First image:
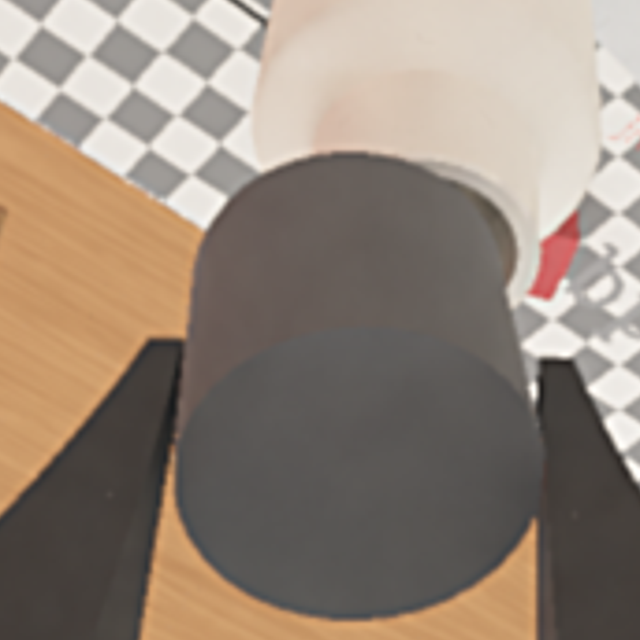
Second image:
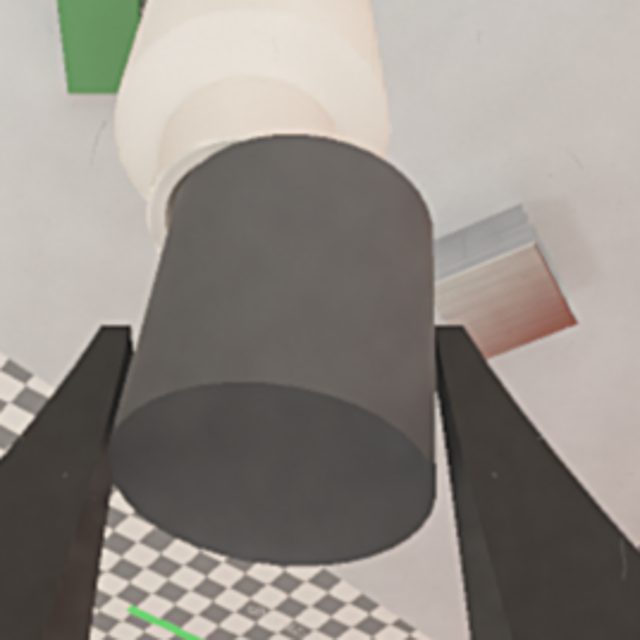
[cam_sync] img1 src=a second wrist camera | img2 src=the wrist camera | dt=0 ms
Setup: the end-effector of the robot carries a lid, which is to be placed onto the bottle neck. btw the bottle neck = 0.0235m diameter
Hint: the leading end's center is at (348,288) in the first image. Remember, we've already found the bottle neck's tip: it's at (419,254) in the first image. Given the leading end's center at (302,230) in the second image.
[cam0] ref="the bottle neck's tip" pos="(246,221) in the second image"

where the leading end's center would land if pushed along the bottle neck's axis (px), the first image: (351,263)
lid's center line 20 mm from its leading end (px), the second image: (283,378)
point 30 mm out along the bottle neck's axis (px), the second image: (233,414)
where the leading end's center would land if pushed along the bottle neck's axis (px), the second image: (302,210)
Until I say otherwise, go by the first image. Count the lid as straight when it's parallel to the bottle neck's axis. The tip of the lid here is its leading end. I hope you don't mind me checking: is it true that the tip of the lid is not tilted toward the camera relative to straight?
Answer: Yes
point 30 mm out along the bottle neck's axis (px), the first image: (405,476)
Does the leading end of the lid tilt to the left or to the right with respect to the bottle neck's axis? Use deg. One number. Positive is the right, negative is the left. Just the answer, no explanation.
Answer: -5
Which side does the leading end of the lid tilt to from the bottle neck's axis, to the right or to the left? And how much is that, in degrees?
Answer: 5° left
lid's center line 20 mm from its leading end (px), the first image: (356,405)
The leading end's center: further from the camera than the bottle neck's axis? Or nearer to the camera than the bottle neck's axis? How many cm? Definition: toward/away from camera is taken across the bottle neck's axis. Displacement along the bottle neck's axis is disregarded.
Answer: 0.19 cm further
